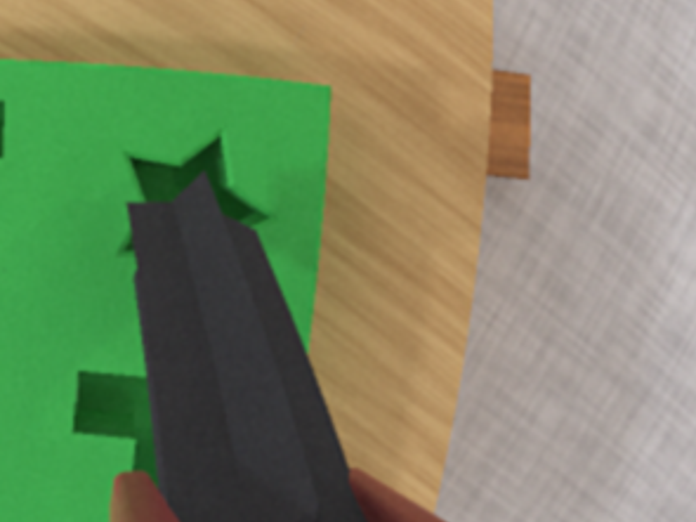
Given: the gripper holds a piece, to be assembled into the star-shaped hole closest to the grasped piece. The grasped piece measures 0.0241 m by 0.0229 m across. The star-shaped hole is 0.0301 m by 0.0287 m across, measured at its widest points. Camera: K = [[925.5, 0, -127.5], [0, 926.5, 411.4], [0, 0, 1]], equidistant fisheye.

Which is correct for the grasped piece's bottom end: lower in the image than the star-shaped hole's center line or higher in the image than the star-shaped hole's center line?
Lower

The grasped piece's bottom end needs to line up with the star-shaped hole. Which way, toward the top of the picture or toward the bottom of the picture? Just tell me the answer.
Up

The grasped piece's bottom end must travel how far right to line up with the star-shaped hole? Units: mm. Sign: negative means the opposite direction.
+2

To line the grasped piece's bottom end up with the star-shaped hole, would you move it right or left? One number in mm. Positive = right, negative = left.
+2

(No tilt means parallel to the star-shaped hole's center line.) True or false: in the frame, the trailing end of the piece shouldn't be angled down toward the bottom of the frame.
True

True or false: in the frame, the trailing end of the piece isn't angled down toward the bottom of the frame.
False

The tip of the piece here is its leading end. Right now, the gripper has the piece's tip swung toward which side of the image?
Left

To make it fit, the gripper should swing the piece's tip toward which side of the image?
Right

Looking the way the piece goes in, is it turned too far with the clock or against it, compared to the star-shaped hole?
Against it

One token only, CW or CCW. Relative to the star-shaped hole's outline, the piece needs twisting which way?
CW

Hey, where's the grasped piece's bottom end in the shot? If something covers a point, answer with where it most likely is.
(185, 232)

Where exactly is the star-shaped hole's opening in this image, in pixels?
(191, 210)

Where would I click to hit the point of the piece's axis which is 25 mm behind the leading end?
(204, 300)

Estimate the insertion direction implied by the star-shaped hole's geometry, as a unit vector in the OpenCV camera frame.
[0.26, -0.27, 0.93]

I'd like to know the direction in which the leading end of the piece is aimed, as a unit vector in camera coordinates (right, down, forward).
[0.17, -0.58, 0.80]

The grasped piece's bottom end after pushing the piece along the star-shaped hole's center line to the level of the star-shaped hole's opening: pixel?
(180, 226)

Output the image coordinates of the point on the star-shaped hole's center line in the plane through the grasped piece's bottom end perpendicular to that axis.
(198, 214)

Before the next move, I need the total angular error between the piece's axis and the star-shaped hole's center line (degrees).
20
